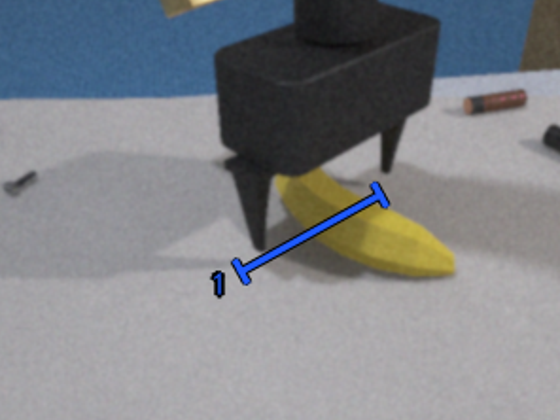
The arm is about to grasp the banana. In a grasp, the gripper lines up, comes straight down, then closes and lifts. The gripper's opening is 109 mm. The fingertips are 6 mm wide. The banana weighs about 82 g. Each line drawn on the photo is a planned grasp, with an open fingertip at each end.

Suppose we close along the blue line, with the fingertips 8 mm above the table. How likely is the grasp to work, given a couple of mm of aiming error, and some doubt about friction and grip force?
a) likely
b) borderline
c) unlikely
a
